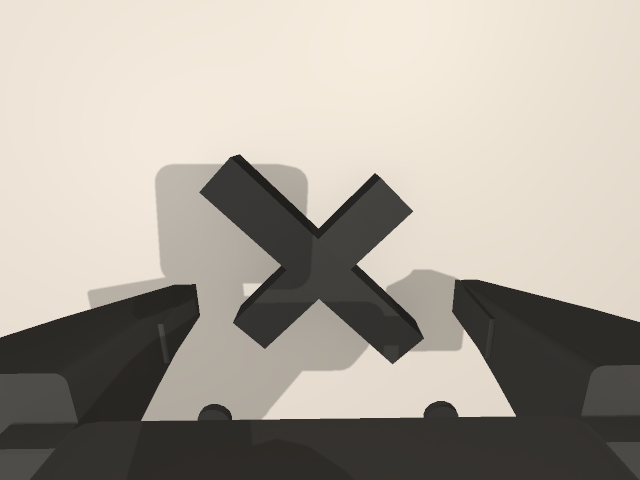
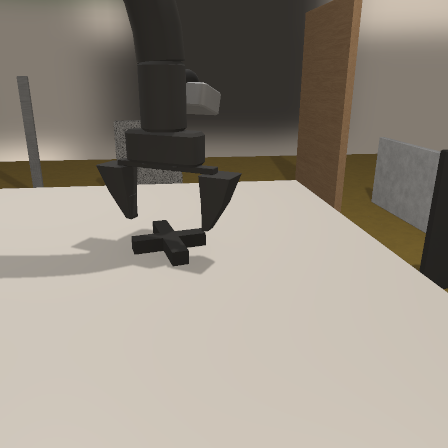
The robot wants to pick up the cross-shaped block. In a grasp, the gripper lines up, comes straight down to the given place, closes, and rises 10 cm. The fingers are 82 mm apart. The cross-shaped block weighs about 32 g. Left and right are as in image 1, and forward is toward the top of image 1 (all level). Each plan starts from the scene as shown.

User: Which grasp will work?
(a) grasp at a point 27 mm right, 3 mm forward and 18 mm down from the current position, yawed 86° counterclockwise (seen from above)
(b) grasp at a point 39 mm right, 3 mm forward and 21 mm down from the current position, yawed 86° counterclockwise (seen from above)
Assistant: (a)

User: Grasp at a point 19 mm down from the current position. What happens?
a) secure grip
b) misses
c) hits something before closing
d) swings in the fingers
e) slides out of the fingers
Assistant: a

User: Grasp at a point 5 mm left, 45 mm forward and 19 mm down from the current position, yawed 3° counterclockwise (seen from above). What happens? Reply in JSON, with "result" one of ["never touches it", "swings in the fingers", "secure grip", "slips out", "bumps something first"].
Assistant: {"result": "slips out"}

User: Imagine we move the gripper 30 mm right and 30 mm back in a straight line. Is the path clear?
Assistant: Yes

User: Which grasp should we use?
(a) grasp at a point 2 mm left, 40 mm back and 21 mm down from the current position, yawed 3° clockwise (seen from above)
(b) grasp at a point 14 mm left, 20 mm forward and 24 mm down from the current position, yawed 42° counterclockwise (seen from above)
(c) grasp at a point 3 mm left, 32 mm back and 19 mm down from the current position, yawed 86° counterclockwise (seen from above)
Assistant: (b)

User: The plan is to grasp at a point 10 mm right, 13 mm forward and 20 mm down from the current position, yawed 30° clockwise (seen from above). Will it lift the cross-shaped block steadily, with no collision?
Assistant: No

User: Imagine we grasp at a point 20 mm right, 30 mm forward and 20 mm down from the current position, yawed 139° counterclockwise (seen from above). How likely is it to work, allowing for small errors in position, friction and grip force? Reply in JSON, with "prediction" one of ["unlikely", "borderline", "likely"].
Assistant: {"prediction": "likely"}

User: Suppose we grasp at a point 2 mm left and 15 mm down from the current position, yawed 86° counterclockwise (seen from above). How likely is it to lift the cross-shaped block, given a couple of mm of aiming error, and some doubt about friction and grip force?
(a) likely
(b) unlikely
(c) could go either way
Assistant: c

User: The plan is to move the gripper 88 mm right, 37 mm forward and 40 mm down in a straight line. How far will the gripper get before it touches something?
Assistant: About 36 mm

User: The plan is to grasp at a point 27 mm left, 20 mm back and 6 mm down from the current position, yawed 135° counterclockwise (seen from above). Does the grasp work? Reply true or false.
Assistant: false

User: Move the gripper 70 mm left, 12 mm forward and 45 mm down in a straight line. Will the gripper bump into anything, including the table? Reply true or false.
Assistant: true

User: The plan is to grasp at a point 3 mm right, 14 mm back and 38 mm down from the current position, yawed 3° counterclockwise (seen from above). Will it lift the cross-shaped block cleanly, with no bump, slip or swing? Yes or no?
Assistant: No

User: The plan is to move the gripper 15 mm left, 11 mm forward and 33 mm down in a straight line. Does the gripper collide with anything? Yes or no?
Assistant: Yes
